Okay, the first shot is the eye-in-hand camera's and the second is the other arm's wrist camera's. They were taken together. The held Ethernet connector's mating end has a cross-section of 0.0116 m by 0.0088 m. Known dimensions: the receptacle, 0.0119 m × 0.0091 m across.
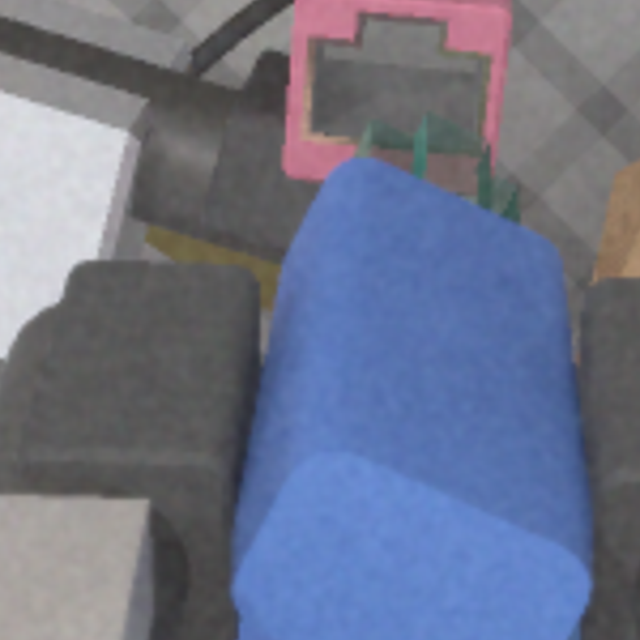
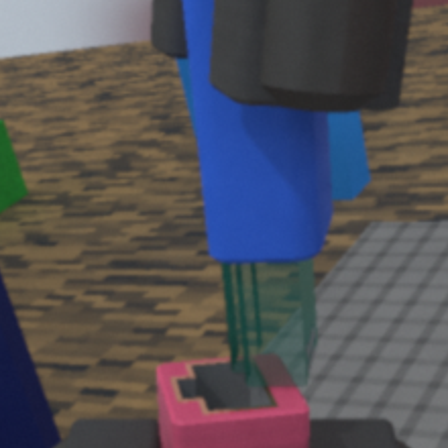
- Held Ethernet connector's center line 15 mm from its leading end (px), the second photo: (273, 237)
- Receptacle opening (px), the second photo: (229, 384)
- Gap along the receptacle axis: 1 mm
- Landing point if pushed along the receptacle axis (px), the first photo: (425, 186)
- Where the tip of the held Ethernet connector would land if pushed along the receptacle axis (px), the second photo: (283, 368)
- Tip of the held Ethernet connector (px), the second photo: (283, 364)
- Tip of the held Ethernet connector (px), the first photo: (424, 189)
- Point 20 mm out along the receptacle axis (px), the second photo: (226, 207)
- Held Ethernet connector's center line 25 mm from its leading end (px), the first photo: (420, 331)
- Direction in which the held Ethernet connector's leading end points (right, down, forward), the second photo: [0.09, 0.90, 0.43]
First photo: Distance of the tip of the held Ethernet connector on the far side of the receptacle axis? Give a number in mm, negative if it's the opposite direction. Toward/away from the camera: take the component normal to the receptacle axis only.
7
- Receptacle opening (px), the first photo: (395, 97)
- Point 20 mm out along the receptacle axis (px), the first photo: (381, 217)
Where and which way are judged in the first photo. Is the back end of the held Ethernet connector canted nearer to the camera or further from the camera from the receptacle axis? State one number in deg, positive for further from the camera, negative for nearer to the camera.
-4
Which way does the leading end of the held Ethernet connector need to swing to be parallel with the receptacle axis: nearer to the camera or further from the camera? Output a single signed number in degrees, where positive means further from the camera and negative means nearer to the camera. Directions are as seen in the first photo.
-4
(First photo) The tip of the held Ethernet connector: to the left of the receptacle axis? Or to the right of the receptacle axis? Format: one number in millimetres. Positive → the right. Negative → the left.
3
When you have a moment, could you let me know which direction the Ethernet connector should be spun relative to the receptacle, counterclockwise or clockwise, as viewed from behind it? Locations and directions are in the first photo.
Counterclockwise
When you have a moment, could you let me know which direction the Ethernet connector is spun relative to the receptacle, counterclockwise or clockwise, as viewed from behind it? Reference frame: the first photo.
Clockwise
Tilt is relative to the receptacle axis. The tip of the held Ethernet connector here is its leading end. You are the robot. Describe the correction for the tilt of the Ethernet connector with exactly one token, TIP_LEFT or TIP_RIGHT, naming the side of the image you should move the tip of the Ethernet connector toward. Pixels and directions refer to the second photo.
TIP_LEFT
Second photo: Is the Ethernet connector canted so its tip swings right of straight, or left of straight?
Right
